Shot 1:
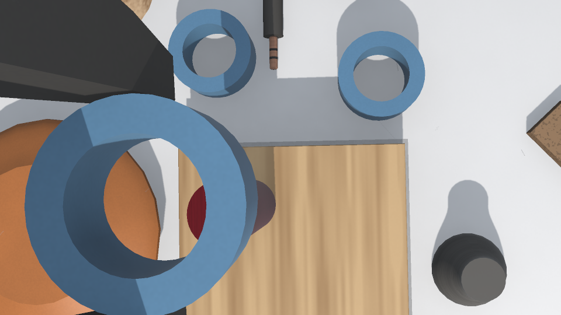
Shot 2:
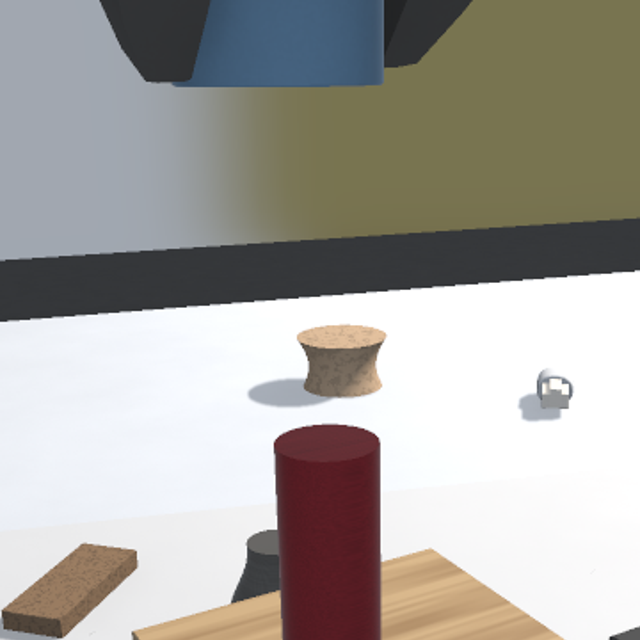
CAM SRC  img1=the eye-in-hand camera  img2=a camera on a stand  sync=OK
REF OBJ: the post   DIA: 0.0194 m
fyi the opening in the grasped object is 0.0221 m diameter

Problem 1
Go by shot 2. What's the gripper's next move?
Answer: Move the grasped object 6 mm right and 2 mm farther from the camera. Then push it straight on.
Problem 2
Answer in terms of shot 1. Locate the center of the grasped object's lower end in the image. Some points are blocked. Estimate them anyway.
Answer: (163, 199)
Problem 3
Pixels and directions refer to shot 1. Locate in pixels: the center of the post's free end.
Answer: (220, 214)
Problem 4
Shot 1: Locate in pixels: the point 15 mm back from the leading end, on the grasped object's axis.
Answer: (139, 204)
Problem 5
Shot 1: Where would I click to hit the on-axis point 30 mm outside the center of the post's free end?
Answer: (196, 222)
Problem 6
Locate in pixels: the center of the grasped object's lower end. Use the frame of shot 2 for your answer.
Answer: (278, 85)
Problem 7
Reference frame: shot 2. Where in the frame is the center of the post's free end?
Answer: (326, 442)
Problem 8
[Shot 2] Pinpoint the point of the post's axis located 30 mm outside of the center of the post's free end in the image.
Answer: (322, 280)
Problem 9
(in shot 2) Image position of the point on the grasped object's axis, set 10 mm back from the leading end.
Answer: (276, 19)
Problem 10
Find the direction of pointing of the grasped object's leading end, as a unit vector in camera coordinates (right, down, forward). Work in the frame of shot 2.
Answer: [0.01, 0.95, 0.32]
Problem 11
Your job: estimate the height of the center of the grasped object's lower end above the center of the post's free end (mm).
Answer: 63 mm
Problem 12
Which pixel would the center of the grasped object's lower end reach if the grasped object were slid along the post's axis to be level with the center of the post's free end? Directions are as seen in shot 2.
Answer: (291, 446)
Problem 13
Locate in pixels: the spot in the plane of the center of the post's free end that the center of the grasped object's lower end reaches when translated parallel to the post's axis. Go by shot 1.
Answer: (225, 191)
